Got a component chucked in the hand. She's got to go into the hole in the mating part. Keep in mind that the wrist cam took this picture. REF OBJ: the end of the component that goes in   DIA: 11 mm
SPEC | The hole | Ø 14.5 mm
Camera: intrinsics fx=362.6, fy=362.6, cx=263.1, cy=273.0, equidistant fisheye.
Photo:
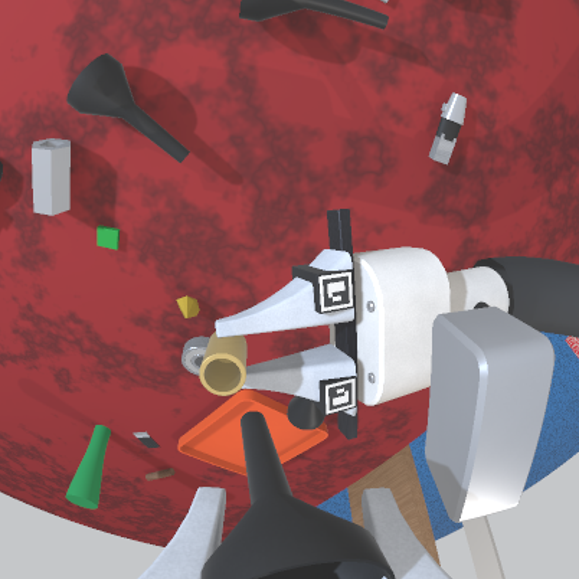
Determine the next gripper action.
Swing the component's tail end 6° to the left, pivoting on its tip. Move the component 12.3 mm to the left and 8.4 mm nearer to the camera. Then slide it straight in.
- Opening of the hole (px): (222, 375)
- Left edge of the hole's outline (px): (204, 373)
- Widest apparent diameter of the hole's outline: 37 px
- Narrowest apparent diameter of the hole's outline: 33 px
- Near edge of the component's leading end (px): (253, 410)
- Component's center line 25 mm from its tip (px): (263, 464)
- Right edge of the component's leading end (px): (265, 421)
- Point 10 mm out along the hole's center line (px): (220, 386)
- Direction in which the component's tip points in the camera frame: [-0.14, -0.14, 0.98]
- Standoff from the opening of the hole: 18.9 mm
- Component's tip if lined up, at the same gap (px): (218, 398)
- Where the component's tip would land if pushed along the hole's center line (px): (252, 396)
